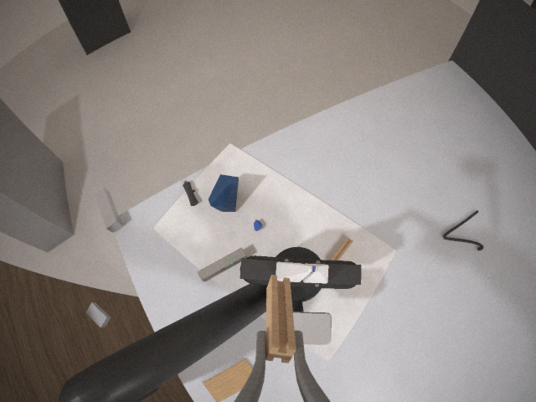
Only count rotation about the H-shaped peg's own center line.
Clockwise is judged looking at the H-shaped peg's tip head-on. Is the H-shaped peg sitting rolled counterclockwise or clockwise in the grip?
Counterclockwise
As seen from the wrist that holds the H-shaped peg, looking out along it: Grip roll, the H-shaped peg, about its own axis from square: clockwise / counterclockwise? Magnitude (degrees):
15° clockwise
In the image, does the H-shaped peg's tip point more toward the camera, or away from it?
Away
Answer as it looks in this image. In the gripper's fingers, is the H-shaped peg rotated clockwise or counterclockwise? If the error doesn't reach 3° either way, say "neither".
Clockwise
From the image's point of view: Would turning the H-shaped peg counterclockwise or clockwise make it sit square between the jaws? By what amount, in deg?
15° counterclockwise
